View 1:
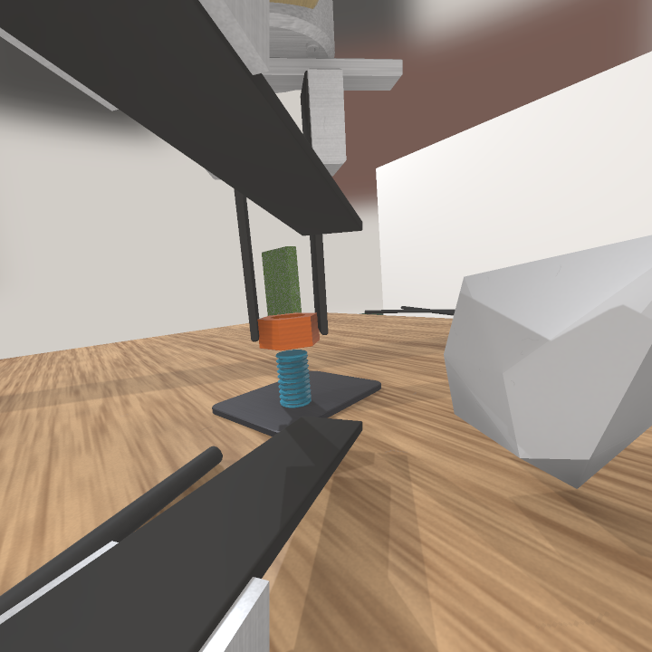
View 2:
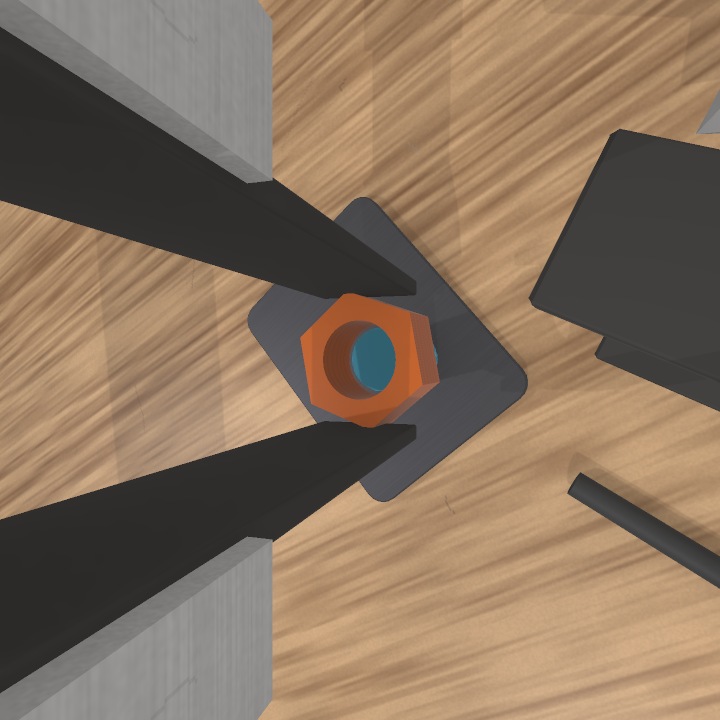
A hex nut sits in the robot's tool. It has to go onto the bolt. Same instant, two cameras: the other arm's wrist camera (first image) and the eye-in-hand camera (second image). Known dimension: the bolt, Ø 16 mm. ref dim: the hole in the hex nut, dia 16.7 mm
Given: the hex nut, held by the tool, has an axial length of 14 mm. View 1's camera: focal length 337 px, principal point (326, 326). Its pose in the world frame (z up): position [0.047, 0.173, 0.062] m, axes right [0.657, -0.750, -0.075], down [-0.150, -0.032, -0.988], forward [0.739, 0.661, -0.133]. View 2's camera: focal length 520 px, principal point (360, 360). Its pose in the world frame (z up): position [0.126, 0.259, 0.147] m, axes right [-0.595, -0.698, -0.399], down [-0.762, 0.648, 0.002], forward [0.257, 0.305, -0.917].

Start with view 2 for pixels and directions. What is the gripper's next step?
Move the hex nut 2.2 mm away from the viewer. Then push it straight on.

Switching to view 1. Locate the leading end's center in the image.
(290, 344)

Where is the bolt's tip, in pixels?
(291, 352)

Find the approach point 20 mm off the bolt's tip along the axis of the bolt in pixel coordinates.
(287, 312)

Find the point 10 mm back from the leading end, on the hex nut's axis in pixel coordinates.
(288, 323)

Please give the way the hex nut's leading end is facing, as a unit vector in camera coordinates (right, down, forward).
[0.08, 0.99, 0.13]

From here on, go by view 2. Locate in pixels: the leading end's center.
(381, 359)

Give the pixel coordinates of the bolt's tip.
(380, 359)

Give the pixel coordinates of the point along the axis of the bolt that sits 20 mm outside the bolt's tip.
(345, 359)

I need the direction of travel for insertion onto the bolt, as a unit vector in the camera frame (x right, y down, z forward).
[0.40, 0.00, 0.92]

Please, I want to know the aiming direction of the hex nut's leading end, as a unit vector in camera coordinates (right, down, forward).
[0.40, -0.01, 0.92]

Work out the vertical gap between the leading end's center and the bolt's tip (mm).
4.6 mm

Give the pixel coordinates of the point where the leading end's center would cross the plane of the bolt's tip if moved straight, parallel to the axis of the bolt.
(388, 359)

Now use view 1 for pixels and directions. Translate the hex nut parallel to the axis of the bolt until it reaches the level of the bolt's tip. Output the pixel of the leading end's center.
(291, 353)

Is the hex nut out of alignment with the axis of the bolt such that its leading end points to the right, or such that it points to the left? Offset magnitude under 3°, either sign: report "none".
none

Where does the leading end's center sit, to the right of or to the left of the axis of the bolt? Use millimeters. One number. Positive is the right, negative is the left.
0.0

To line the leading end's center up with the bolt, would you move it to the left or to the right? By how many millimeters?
0.0 mm
